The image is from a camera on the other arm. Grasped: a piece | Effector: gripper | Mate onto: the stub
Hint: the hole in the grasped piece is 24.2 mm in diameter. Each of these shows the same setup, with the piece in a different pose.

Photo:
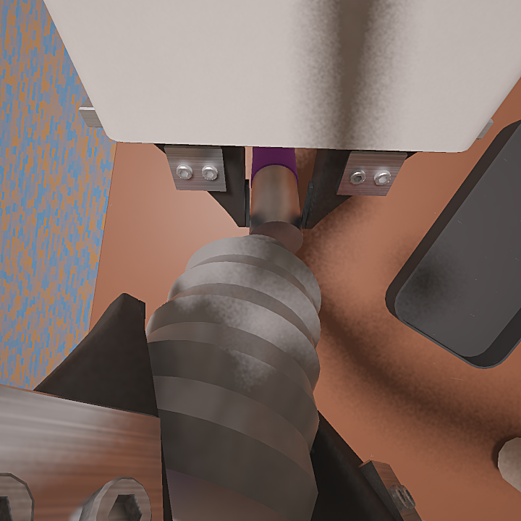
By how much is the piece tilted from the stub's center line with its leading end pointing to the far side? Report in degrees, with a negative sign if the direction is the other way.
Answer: +15
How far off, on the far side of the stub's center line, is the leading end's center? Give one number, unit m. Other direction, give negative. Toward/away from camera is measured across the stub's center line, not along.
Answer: -0.001
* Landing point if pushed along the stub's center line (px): (260, 239)
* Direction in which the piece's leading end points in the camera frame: [0.19, -0.58, 0.79]

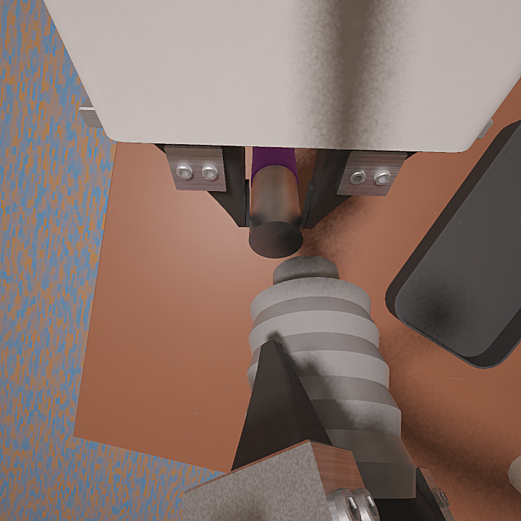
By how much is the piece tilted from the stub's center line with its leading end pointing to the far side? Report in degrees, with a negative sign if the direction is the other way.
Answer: 0
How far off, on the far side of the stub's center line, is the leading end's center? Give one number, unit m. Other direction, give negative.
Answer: +0.014
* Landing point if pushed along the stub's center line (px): (303, 259)
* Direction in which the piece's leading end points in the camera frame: [0.02, -0.78, 0.63]

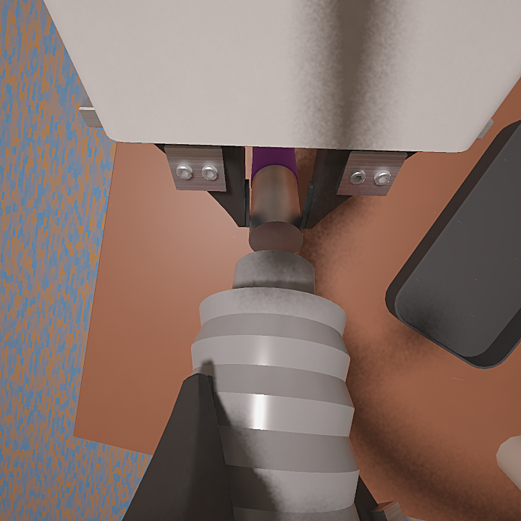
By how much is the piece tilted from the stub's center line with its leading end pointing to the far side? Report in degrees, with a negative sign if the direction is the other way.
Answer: -8
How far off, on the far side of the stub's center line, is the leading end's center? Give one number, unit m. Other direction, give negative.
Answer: -0.006
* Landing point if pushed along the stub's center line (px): (273, 230)
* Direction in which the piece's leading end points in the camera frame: [0.08, -0.86, 0.51]

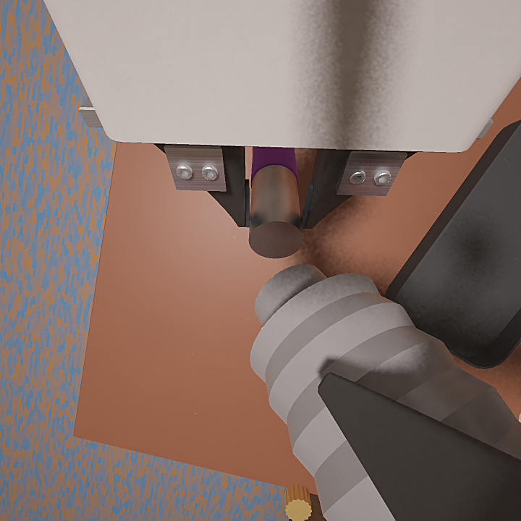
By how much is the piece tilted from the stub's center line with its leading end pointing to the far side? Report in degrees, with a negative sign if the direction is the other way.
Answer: +9
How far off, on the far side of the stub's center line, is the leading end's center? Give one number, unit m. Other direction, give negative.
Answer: +0.001
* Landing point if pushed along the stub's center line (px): (286, 242)
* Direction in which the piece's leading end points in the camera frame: [-0.43, -0.58, 0.69]

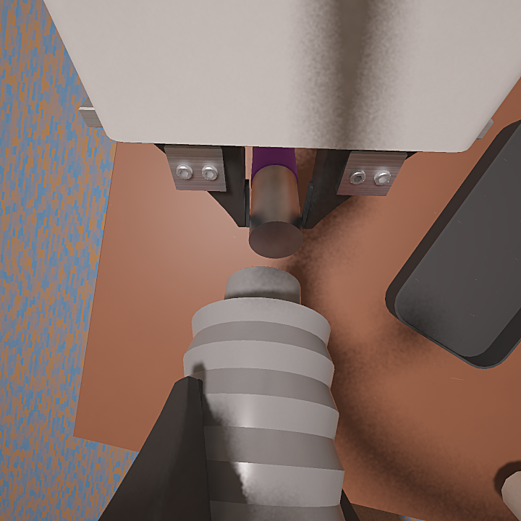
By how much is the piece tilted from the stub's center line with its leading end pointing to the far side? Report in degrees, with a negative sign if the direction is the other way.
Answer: -2
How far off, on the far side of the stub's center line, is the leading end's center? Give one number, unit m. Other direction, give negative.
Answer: +0.003
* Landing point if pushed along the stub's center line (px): (263, 245)
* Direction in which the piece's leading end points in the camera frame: [0.06, -0.80, 0.60]

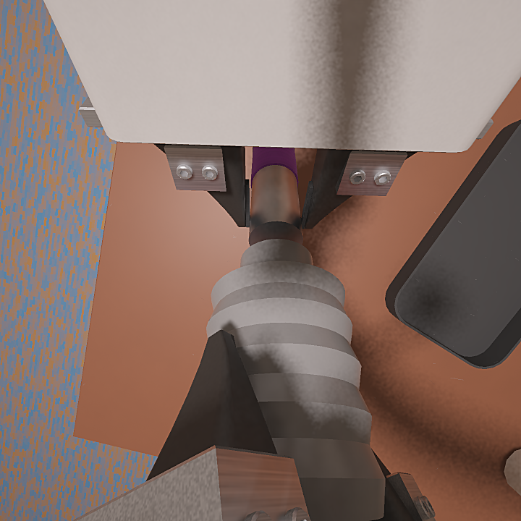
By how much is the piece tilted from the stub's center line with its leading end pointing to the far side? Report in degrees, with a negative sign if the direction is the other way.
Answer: -1
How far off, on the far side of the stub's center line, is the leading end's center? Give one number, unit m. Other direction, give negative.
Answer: 0.000
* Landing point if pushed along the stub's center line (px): (275, 240)
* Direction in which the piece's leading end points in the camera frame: [0.01, -0.78, 0.62]

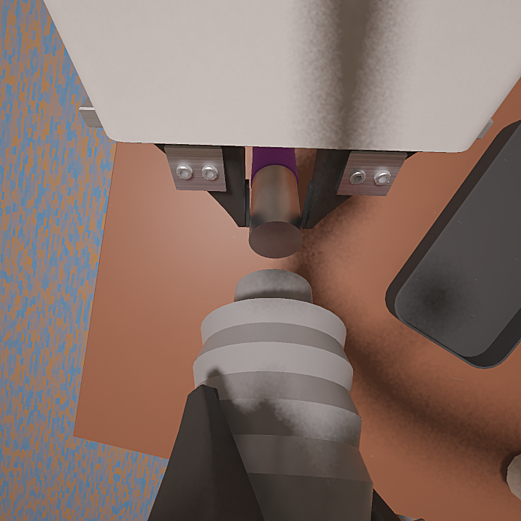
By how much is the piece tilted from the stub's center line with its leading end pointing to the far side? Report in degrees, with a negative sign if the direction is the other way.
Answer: +2
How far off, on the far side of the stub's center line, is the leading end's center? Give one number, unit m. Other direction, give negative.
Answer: +0.001
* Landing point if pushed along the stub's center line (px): (272, 243)
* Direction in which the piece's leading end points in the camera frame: [0.04, -0.76, 0.65]

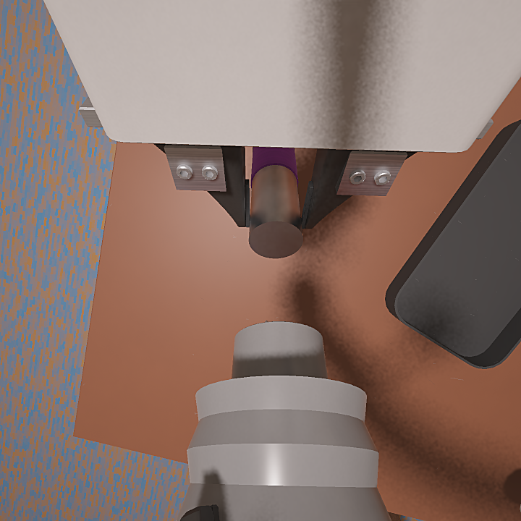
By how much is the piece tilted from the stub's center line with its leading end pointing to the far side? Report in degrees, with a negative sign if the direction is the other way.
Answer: 0
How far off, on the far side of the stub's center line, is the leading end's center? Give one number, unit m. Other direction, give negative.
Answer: 0.000
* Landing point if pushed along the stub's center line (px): (275, 241)
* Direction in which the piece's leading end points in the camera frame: [0.02, -0.78, 0.63]
